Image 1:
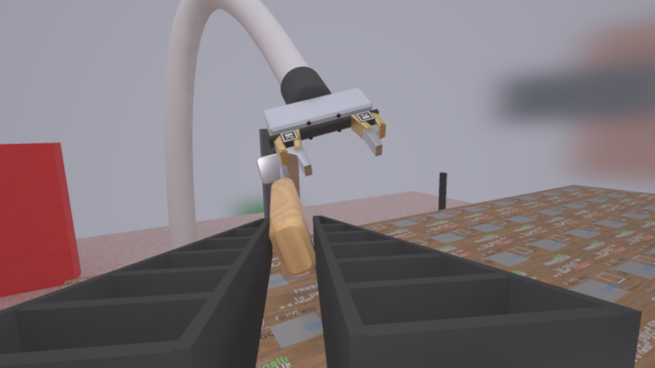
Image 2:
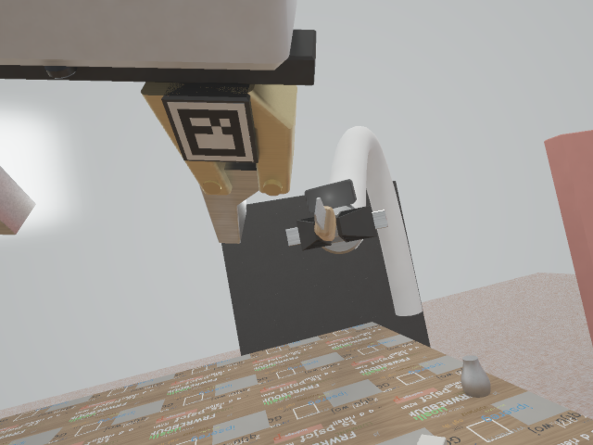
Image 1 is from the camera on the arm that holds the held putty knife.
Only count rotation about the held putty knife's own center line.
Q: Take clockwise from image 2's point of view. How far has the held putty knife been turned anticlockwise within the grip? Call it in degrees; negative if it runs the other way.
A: -18
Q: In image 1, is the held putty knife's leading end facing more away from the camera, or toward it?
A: away
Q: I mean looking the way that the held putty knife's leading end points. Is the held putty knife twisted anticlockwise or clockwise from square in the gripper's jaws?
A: anticlockwise
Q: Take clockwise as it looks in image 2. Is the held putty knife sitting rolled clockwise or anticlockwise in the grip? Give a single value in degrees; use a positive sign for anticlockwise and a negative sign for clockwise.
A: -18
